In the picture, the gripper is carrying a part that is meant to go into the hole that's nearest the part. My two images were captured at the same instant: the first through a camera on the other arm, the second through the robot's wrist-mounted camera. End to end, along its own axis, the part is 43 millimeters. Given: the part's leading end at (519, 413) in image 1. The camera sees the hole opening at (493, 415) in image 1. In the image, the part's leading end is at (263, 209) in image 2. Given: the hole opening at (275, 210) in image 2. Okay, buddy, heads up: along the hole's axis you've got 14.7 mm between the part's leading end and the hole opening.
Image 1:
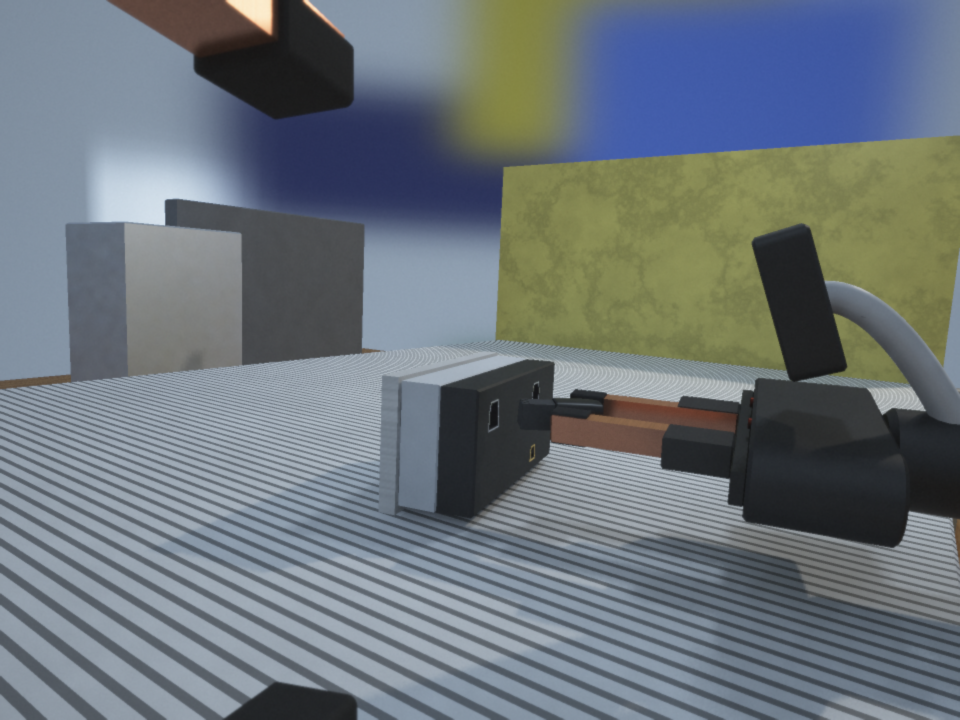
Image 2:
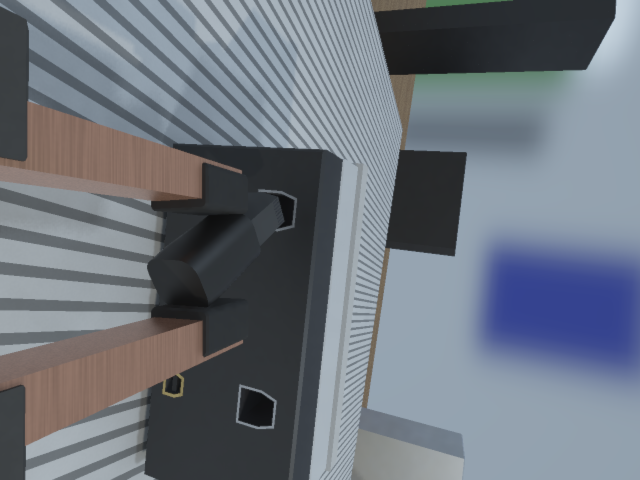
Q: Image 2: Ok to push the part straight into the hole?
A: No. Swing the part's back end 29 deg toward the top of the picture, pivoting on its tip. Turn it 7 deg clockwise, as seen from its back end. Shift the part 2.9 mm away from the viewer. Then slide it straight in.
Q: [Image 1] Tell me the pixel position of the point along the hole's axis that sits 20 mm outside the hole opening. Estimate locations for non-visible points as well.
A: (529, 419)
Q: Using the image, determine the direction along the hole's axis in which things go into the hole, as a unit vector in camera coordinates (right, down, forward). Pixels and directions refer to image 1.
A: [-0.92, -0.09, 0.37]
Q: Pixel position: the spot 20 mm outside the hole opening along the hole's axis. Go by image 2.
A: (247, 207)
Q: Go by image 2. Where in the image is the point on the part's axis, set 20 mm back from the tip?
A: (230, 238)
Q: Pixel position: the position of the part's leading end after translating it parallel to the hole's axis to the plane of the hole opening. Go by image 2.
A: (282, 211)
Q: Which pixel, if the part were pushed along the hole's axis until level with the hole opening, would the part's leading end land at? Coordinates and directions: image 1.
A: (494, 409)
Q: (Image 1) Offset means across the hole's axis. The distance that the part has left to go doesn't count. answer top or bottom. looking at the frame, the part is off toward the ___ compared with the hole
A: top
